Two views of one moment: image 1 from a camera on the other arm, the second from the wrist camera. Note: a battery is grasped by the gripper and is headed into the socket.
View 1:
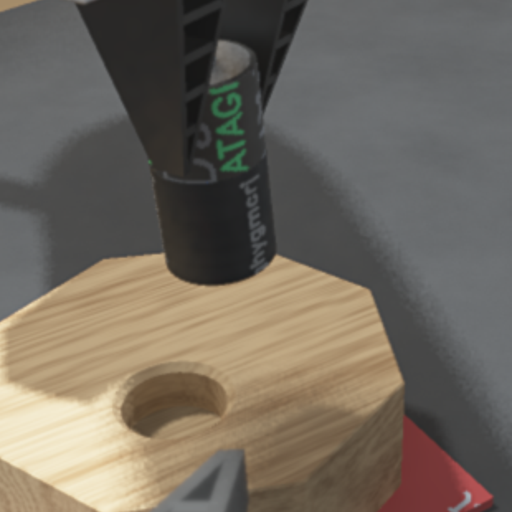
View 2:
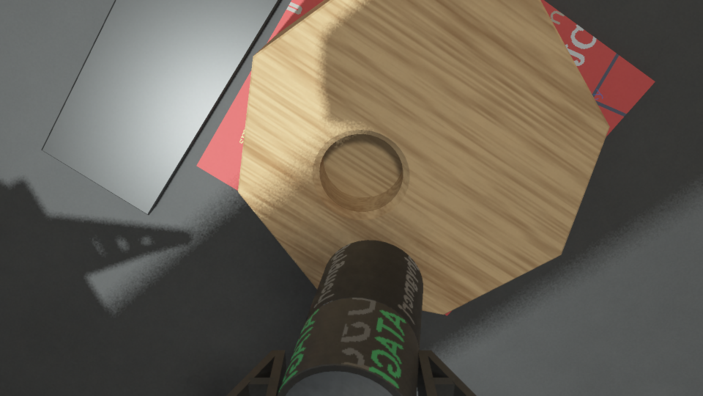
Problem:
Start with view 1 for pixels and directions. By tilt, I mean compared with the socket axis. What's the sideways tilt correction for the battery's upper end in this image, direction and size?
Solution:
Right, 4°
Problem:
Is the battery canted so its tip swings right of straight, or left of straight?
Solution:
Right
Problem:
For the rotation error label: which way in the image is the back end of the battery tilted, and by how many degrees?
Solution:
Left, 4°
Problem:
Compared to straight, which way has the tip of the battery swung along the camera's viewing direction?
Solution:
Away from the camera
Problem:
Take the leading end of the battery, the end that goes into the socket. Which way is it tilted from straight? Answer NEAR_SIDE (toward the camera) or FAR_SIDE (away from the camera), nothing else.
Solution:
FAR_SIDE
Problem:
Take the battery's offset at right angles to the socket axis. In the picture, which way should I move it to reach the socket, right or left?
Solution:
left
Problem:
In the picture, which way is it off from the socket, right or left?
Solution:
right
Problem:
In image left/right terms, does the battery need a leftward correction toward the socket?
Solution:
Yes
